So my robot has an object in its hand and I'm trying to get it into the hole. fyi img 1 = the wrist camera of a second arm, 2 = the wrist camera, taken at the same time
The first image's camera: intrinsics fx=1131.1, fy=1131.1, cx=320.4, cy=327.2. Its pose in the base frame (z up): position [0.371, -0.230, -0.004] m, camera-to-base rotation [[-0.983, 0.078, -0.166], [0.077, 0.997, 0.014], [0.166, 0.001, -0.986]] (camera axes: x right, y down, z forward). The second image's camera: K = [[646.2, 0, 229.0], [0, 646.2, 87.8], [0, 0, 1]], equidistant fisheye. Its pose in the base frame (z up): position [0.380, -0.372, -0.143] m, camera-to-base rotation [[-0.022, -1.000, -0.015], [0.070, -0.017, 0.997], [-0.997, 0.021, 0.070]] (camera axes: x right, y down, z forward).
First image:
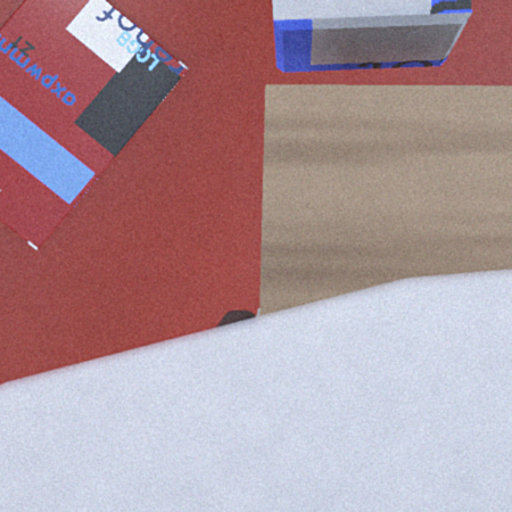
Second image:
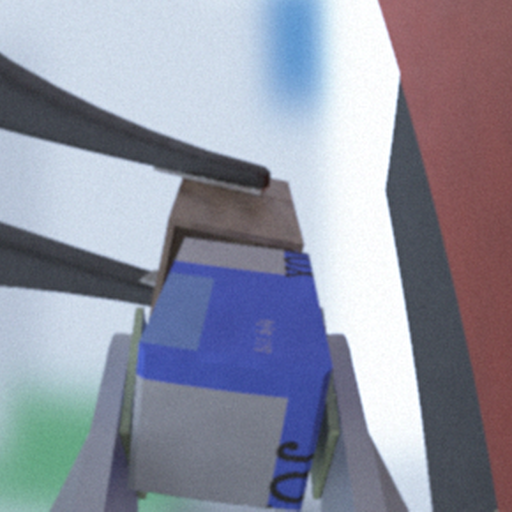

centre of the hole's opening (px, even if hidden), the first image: (390, 115)
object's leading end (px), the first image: (367, 49)
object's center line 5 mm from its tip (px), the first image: (365, 8)
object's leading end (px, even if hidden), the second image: (239, 301)
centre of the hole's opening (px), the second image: (222, 292)
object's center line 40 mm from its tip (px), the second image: (226, 417)
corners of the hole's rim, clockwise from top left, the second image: (174, 225), (295, 249), (268, 353), (153, 331)
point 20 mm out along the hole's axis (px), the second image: (219, 343)
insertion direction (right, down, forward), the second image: [0.02, -0.12, 0.99]
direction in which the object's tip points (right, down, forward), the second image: [0.06, -0.05, 1.00]
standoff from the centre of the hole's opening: 8.6 mm
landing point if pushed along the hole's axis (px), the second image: (239, 281)
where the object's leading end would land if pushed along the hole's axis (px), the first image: (365, 120)
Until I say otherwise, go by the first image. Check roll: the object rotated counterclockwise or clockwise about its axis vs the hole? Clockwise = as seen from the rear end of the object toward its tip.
counterclockwise
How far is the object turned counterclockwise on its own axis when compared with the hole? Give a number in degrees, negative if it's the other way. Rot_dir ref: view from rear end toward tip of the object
5
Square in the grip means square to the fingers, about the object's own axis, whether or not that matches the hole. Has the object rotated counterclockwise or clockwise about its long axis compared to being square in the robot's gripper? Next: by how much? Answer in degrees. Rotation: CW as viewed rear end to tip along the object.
clockwise, 7°
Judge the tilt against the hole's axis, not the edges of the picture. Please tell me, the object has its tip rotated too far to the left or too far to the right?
Too far to the right.
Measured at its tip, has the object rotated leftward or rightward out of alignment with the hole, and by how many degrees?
Rightward, 4°
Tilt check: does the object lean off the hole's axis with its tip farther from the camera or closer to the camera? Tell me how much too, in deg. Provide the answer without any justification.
farther, 3°
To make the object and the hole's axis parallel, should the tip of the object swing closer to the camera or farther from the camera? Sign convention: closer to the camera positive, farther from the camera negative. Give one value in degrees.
3
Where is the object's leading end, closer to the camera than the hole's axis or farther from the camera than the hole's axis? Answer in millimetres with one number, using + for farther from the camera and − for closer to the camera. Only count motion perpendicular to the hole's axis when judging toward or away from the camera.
2.8
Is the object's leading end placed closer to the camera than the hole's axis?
no
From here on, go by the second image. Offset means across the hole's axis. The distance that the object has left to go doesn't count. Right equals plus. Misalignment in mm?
3.2 mm
